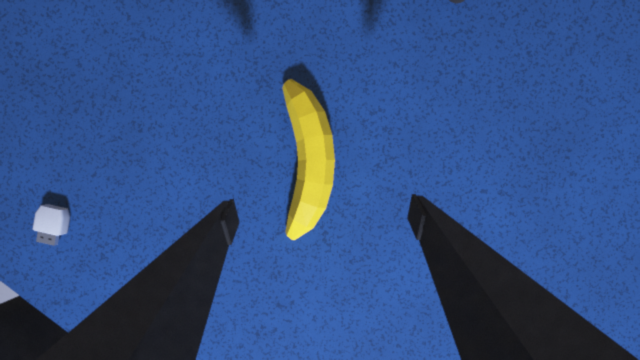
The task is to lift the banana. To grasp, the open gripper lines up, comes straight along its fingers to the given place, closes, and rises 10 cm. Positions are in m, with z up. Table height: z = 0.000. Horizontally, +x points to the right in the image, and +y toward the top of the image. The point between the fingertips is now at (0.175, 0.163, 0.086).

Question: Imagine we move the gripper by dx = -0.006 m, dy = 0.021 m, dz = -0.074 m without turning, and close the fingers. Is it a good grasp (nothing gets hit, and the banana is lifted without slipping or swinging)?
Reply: Yes

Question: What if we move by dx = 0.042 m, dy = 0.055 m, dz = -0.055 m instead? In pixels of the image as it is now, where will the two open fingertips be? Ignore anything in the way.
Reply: (329, 110) and (448, 107)

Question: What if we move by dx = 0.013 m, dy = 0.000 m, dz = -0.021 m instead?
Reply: (273, 204) and (420, 200)

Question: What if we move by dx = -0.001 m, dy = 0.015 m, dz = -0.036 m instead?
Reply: (255, 173) and (387, 169)

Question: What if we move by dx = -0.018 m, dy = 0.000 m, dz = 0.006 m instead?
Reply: (189, 213) and (371, 208)
